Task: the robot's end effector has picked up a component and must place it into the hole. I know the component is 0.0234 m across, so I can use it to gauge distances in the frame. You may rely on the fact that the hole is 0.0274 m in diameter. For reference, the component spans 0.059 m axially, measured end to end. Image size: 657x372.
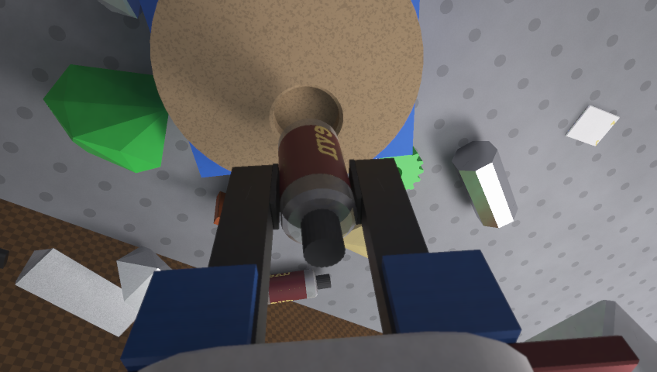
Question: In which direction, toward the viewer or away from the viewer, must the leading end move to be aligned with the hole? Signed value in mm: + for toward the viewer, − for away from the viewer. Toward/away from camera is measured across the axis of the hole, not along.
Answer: +4
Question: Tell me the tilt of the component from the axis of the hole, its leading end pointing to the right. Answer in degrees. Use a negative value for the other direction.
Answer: -3
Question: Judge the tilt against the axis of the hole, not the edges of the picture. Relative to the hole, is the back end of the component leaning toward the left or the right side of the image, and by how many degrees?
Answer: Toward the right side, 3 degrees
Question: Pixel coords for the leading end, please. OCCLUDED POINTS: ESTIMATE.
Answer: [308, 143]
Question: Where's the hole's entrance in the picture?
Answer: [306, 119]
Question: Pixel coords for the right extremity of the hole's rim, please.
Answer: [339, 118]
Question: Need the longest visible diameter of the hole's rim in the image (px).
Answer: 66 px
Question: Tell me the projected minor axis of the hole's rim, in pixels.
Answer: 60 px
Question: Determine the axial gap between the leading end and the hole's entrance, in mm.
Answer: 12 mm
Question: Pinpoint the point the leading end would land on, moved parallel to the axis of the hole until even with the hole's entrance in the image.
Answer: [307, 127]
